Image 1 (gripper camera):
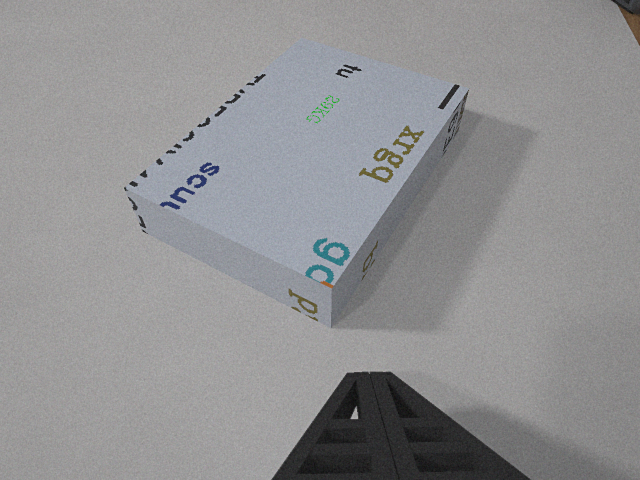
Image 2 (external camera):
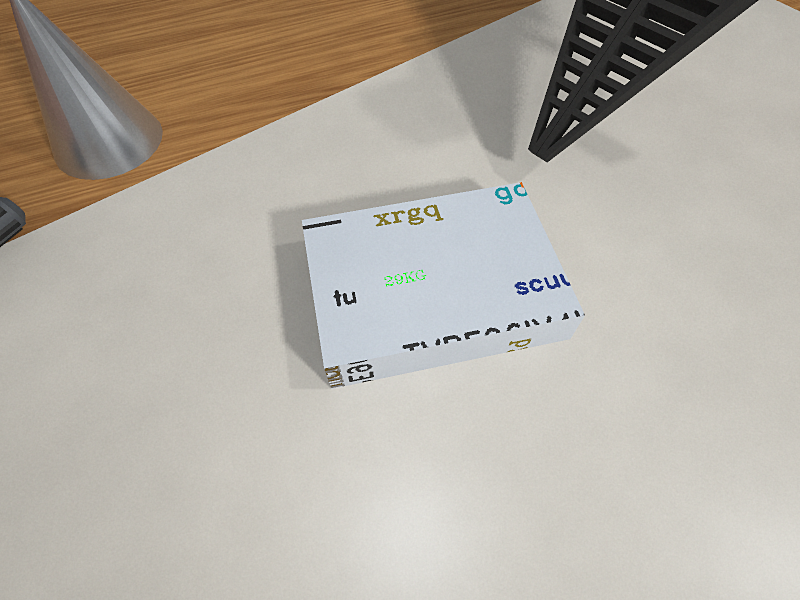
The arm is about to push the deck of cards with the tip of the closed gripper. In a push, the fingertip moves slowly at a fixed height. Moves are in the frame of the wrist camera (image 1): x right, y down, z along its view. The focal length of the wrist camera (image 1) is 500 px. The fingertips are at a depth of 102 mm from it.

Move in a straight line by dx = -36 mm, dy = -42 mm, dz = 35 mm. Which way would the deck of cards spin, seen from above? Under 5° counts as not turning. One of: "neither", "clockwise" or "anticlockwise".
clockwise

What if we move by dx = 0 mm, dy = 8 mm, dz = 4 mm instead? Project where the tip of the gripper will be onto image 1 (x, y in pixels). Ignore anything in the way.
(367, 417)
